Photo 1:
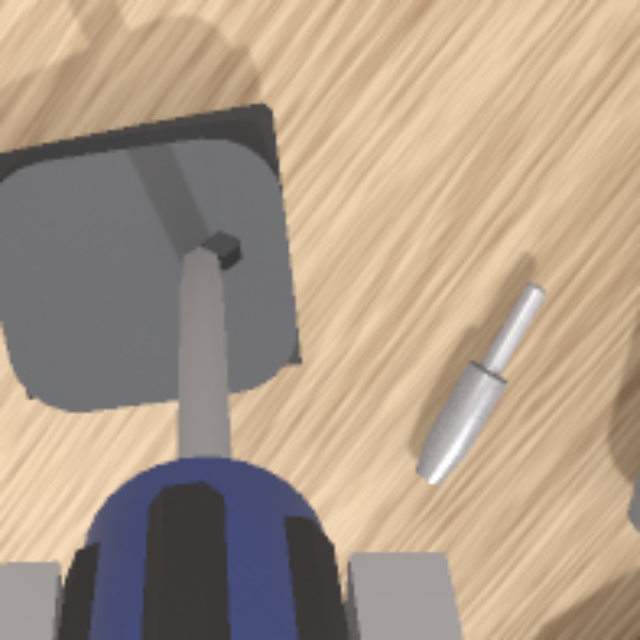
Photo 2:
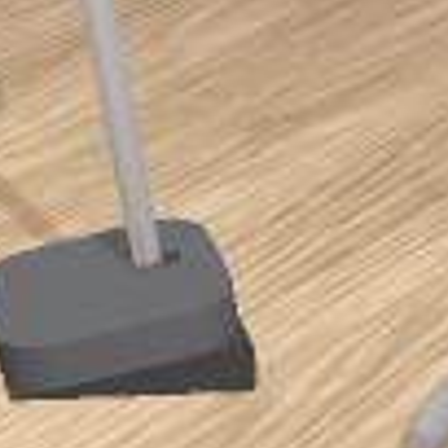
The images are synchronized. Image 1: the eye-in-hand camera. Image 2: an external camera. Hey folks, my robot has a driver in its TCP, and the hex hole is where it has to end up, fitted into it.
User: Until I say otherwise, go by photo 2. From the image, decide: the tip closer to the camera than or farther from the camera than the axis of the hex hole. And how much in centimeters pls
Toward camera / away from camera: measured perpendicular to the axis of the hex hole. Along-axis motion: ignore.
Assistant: Closer, 0.16 cm
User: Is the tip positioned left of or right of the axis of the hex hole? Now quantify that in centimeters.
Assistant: Left, 0.31 cm
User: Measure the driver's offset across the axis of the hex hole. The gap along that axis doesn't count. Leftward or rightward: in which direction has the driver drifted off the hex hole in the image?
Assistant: Leftward
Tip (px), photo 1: [201, 263]
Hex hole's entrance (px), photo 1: [221, 251]
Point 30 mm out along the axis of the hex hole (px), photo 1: [226, 322]
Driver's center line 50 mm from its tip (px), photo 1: [203, 401]
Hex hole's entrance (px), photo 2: [164, 258]
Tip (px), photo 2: [147, 260]
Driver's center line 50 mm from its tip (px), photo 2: [100, 17]
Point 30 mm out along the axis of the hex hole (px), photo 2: [136, 115]
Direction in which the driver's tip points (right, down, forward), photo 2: [0.22, 0.88, 0.42]
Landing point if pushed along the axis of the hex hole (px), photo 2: [148, 265]
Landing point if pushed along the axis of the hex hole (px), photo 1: [201, 261]
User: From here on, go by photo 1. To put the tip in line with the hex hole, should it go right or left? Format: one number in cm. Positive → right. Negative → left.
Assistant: +0.32
